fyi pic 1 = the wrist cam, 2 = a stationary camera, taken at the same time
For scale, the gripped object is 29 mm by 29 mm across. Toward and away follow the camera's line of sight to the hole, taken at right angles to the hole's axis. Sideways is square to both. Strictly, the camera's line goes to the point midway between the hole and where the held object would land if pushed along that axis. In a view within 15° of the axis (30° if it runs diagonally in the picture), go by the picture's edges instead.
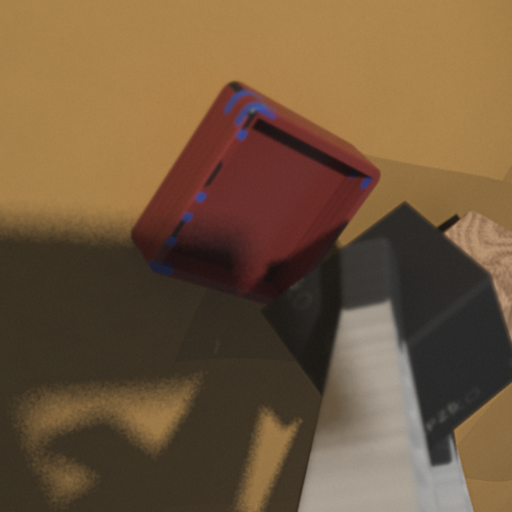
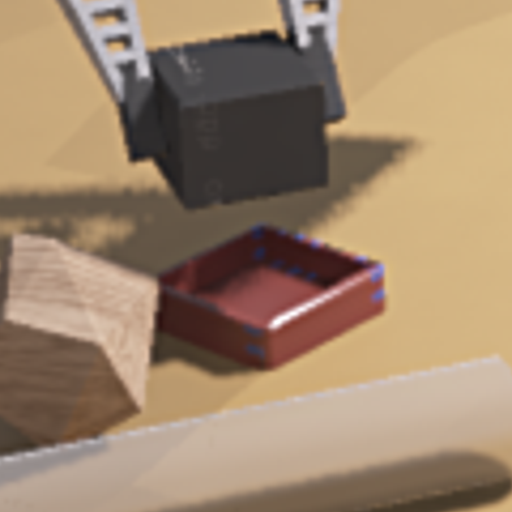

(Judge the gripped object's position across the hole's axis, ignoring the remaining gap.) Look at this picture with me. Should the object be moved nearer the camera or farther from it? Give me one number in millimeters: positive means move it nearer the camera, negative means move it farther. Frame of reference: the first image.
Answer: +4.7 mm

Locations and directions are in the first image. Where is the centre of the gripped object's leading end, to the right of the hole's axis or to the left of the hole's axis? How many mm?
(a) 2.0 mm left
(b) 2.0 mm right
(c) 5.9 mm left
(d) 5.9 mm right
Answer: b

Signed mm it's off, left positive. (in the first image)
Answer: -2.0 mm

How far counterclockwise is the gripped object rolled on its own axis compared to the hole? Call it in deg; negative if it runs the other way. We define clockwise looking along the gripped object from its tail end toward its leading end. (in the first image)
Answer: -27

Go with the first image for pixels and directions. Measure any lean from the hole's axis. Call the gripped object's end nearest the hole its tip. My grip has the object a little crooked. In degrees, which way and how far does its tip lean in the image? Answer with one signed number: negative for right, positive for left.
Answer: 2°
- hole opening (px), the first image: (273, 219)
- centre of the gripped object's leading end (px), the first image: (359, 302)
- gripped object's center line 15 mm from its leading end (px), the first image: (409, 356)
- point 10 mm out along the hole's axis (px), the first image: (298, 249)
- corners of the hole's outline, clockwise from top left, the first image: (258, 117), (374, 178), (285, 301), (160, 264)
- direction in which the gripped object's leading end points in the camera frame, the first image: [-0.55, -0.56, 0.62]
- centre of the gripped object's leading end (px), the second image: (235, 171)
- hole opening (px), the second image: (263, 272)
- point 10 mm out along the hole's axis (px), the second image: (258, 227)
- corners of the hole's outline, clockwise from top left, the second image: (152, 280), (262, 226), (374, 265), (263, 322)
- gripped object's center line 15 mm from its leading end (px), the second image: (231, 102)
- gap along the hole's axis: 24.2 mm
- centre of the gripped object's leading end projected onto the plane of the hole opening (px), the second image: (245, 282)
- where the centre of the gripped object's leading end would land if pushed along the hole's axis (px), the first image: (292, 226)

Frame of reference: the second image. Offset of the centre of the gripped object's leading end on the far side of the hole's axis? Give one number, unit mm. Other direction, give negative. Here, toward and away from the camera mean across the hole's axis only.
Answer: -3.6

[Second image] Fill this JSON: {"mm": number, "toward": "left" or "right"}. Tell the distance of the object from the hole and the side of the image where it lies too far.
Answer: {"mm": 3.6, "toward": "left"}

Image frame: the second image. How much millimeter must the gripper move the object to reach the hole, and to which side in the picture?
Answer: 3.6 mm to the right
